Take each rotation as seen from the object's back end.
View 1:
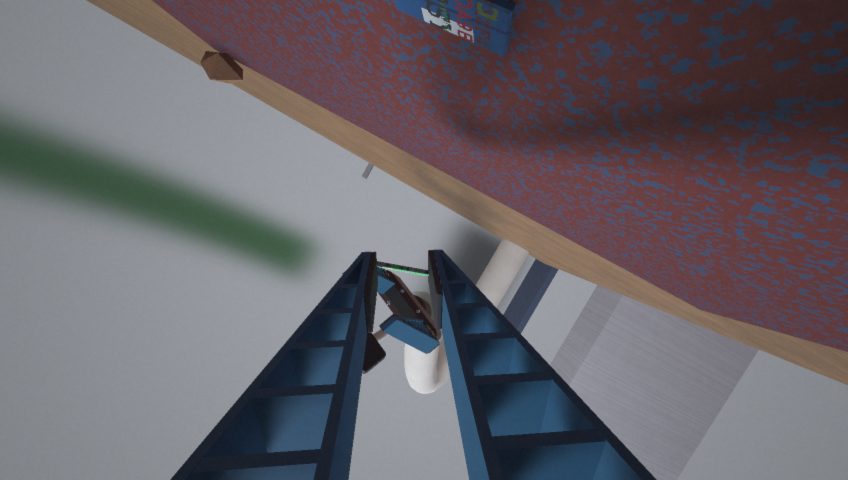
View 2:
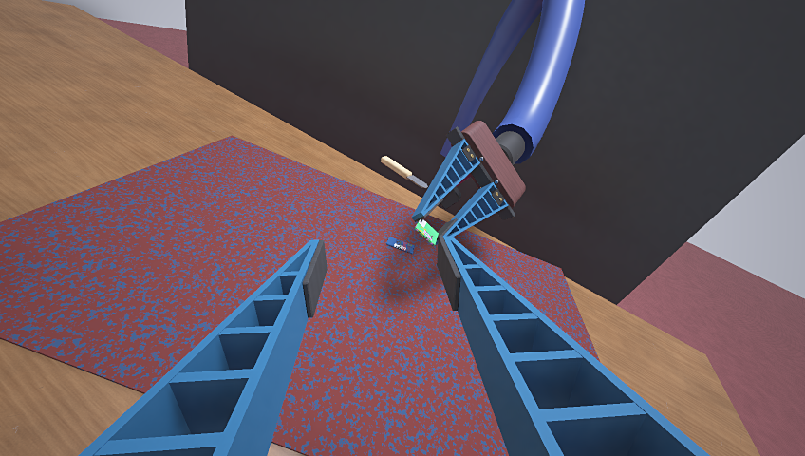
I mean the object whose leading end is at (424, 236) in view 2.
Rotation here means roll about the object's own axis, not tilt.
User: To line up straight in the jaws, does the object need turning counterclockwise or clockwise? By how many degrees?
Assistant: 12° counterclockwise

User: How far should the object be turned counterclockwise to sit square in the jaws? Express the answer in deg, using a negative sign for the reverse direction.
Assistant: 12
